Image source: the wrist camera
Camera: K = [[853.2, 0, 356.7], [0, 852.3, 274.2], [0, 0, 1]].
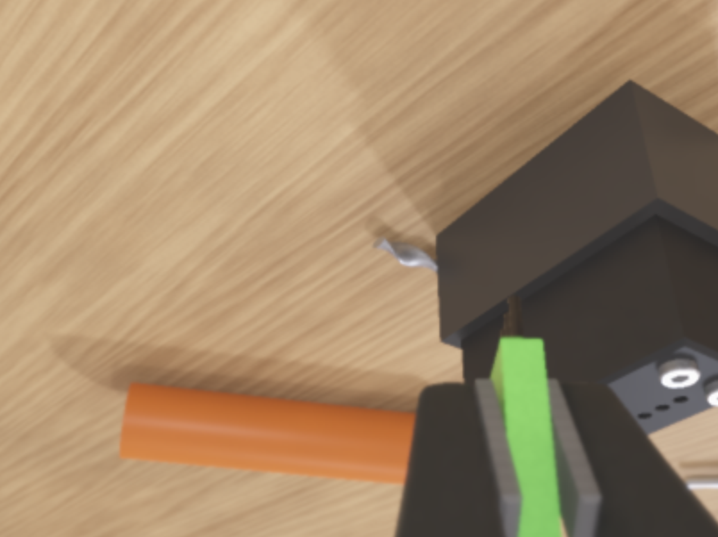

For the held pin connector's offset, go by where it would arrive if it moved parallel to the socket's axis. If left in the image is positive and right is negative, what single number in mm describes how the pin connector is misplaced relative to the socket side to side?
+17.7 mm
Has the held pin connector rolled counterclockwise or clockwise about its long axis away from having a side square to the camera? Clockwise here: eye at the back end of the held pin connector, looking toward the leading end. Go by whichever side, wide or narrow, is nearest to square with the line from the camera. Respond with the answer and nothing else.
clockwise
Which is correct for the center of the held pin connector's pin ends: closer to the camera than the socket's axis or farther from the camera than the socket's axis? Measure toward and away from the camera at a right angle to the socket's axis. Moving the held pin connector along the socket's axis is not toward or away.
closer
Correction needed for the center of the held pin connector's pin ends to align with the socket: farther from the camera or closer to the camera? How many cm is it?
4.11 cm farther
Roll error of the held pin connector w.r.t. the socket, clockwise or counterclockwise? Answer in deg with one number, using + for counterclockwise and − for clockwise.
34
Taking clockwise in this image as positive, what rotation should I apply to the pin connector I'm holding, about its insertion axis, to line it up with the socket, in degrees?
+34°
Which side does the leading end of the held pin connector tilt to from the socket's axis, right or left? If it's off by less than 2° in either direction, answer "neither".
neither
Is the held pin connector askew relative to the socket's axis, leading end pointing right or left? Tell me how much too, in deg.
1° right
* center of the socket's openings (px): [662, 408]
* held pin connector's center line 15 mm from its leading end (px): [518, 430]
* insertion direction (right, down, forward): [0.02, -0.82, 0.57]
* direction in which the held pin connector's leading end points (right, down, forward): [0.04, -0.81, 0.58]
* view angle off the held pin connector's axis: 57°
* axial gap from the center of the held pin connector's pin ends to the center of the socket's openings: 0.48 cm
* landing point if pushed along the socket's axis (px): [506, 281]
